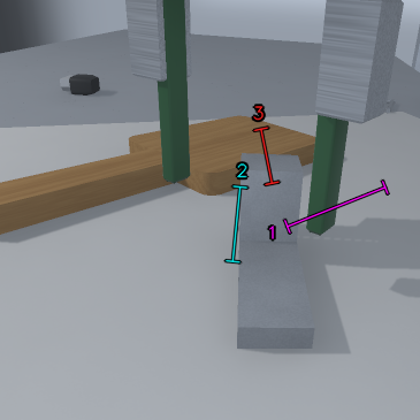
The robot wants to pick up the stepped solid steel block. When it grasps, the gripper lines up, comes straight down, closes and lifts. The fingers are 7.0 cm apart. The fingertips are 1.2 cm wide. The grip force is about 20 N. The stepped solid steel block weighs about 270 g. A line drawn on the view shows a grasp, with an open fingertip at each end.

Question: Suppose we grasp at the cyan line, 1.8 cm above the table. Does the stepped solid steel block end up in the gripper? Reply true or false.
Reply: true
